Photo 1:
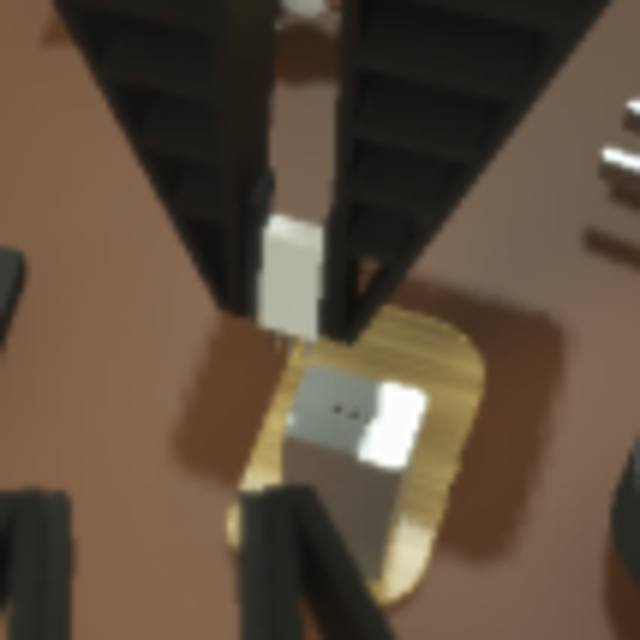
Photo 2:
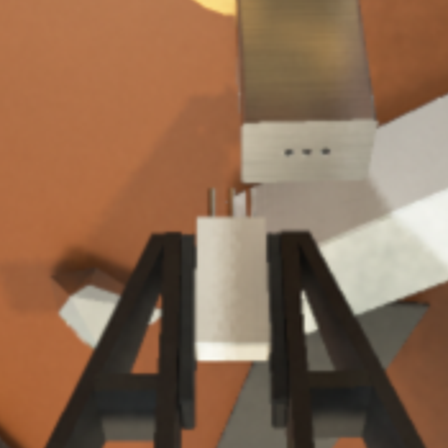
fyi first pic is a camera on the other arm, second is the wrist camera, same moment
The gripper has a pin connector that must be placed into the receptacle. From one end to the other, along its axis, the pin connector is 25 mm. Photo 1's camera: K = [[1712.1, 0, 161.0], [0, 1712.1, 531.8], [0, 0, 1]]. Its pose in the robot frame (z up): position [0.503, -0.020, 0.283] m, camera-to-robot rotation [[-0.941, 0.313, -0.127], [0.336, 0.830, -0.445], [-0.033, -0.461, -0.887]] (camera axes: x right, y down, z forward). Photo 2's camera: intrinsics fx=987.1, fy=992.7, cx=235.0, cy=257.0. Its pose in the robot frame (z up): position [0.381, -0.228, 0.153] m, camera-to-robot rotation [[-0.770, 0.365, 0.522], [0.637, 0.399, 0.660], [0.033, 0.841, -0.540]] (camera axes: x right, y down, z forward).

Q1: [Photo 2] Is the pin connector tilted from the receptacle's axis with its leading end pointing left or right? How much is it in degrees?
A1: right, 1°
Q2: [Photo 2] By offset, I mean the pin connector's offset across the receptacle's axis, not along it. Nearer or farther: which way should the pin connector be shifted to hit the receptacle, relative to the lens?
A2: Farther
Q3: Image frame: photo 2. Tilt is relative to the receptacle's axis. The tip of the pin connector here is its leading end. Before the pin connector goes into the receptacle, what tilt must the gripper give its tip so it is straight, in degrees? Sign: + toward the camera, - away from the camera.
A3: +6°
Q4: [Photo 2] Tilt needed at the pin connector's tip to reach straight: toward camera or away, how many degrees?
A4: Toward, 6°
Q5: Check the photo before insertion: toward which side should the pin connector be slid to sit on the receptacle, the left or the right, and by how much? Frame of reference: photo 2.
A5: The right, 11 mm
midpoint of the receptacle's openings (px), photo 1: [354, 414]
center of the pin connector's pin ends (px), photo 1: [290, 352]
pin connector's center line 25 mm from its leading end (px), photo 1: [298, 232]
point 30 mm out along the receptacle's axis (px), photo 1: [369, 295]
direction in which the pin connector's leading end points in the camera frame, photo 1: [0.02, 0.55, 0.84]
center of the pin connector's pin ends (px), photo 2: [230, 190]
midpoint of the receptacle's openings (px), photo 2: [307, 152]
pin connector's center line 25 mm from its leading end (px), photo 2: [232, 350]
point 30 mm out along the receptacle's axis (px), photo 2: [324, 346]
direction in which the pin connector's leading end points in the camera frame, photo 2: [-0.01, -0.78, 0.62]
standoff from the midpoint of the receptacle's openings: 8 mm
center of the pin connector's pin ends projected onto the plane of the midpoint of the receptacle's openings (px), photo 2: [228, 144]
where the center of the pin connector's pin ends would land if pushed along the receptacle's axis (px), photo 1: [288, 381]
